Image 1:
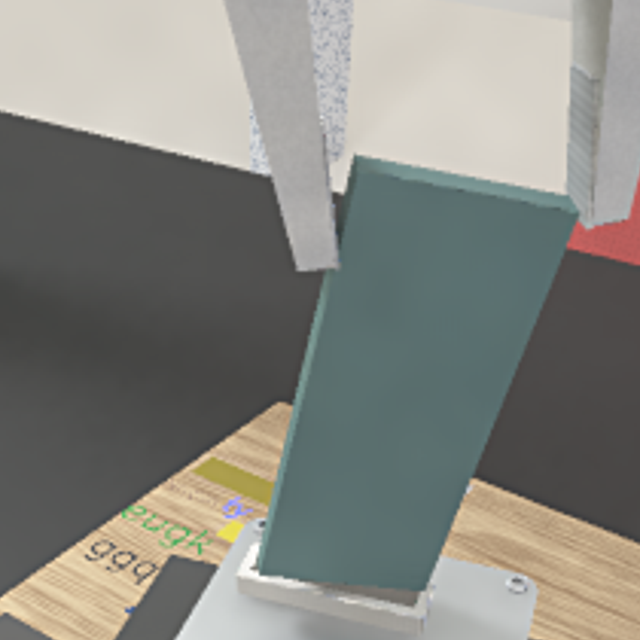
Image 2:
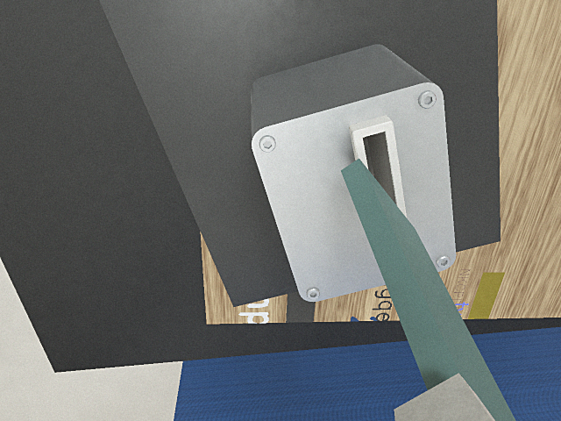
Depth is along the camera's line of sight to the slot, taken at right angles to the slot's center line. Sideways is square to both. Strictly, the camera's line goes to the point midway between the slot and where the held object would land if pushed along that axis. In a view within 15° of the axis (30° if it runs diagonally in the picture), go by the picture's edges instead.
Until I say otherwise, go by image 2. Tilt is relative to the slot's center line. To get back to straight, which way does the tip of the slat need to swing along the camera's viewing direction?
Away from the camera
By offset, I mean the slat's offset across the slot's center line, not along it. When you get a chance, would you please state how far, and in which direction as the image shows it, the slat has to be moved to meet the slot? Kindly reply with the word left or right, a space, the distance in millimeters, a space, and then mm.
right 2.7 mm
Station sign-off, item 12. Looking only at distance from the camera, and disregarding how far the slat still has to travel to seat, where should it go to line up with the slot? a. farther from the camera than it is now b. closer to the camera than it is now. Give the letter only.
b
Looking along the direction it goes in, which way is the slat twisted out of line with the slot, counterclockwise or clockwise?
It's twisted 23° counterclockwise out of line.
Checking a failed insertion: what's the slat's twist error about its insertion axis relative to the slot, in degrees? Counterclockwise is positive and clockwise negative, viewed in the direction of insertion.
23°
